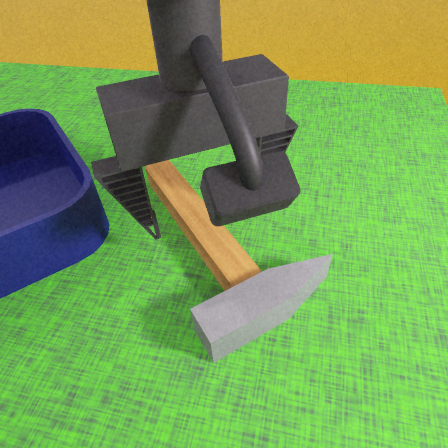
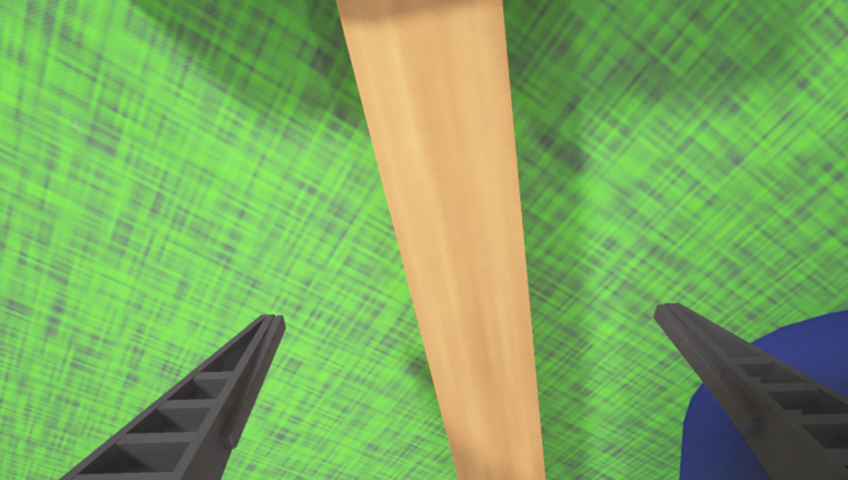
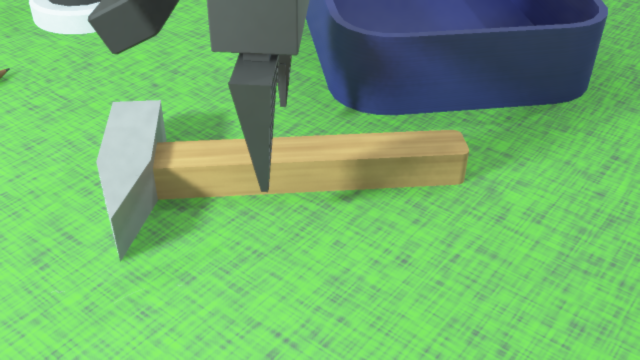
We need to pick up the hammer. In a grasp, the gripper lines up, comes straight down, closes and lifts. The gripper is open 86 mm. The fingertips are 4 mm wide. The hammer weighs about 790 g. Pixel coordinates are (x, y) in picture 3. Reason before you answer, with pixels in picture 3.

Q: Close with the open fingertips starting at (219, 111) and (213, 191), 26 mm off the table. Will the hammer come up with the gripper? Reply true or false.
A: Way in: clear.
Between the pads: nothing. They close 2 mm short of it.
Answer: false
